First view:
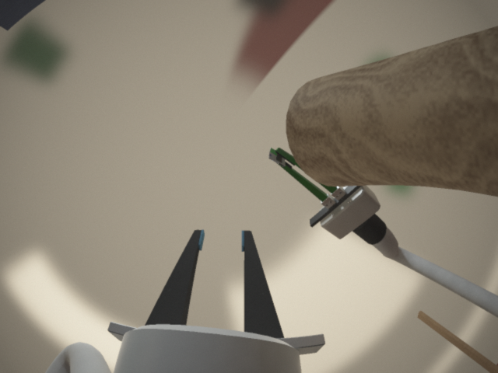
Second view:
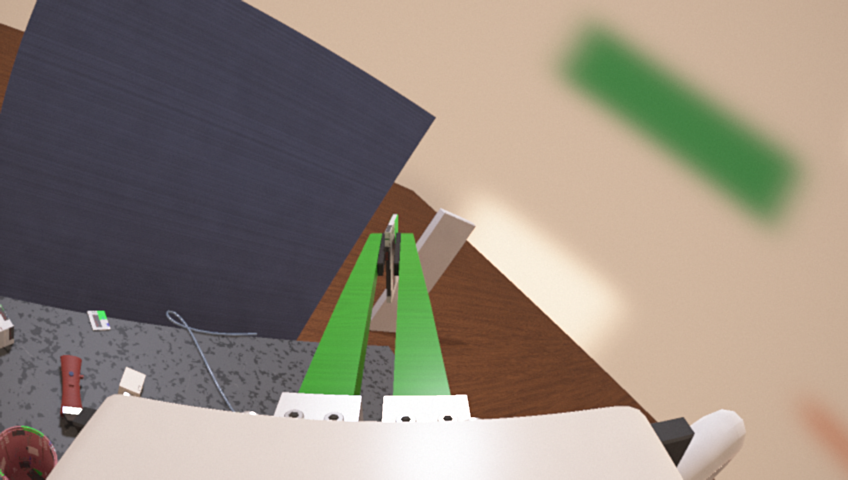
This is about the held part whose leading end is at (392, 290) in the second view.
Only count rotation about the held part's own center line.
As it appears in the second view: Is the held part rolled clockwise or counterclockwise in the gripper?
clockwise
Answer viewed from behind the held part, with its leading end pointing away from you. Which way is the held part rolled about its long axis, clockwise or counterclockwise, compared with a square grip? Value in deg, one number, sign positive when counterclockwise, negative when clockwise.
-6
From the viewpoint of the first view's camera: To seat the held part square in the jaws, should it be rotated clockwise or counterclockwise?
clockwise
